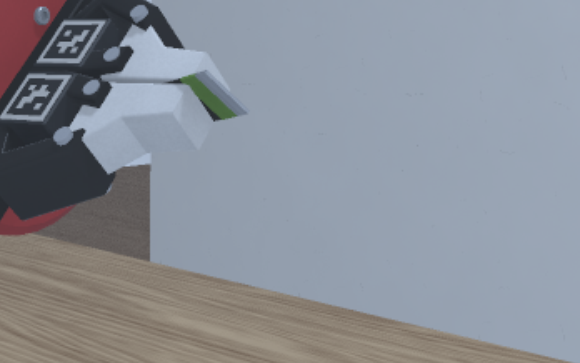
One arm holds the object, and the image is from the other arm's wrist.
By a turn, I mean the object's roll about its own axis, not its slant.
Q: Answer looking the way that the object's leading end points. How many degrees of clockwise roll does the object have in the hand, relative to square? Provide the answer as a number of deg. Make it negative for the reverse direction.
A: 0
